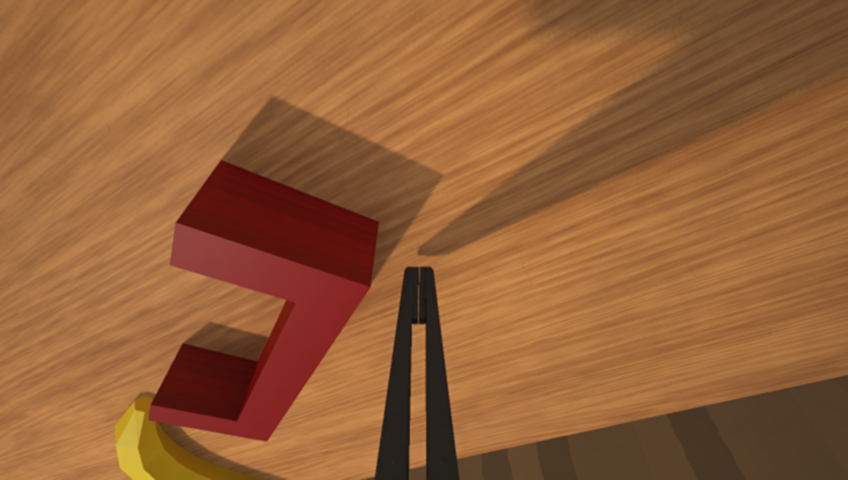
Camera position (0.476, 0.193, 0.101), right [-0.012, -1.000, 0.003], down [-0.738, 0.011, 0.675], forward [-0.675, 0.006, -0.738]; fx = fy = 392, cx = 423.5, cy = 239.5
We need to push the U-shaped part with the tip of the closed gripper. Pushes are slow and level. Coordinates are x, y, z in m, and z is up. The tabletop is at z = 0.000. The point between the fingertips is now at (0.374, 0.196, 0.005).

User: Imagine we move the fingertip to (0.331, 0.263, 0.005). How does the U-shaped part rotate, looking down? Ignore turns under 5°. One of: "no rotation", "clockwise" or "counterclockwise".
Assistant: no rotation

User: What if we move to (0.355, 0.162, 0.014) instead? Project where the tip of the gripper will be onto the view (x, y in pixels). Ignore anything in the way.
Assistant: (510, 320)

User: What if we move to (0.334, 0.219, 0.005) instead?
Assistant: (366, 333)

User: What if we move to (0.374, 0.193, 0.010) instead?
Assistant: (426, 278)
